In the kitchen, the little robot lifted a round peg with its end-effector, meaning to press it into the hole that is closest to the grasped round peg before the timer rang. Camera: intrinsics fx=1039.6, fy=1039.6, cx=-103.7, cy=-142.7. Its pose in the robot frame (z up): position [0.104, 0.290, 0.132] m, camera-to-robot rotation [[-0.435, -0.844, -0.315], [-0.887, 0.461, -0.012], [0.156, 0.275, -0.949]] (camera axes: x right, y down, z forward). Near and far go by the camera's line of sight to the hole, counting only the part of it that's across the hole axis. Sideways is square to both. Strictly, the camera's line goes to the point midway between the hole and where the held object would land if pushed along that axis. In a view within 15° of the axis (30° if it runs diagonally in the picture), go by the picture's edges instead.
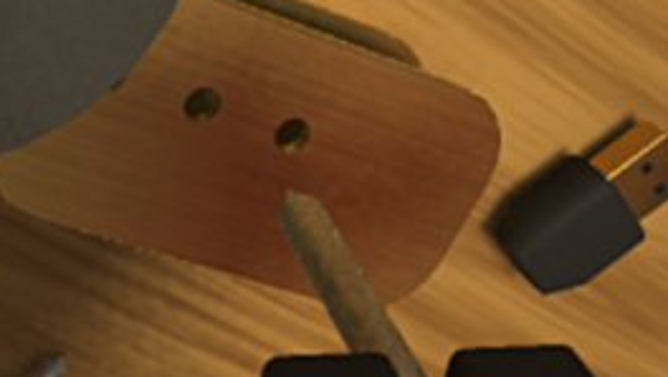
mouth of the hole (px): [202, 105]
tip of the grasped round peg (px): [289, 195]
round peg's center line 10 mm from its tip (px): [329, 265]
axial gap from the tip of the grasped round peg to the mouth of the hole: 24 mm
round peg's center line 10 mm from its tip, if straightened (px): [342, 255]
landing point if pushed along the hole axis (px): [192, 85]

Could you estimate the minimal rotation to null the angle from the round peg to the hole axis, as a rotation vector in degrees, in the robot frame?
[9, 2, 0]

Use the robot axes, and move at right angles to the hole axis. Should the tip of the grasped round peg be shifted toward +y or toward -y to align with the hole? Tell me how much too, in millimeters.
0 mm

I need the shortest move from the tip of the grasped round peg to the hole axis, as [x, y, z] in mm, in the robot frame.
[-3.4, -0.2, 0.0]

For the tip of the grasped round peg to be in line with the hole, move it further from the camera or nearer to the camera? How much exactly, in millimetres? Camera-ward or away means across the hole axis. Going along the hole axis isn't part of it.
3 mm further

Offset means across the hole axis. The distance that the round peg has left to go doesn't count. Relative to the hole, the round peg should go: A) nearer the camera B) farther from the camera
B

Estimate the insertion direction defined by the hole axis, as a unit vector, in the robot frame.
[0.00, 0.00, -1.00]

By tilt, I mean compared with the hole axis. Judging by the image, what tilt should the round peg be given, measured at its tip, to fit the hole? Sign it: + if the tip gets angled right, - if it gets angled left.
-9°
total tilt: 9 degrees
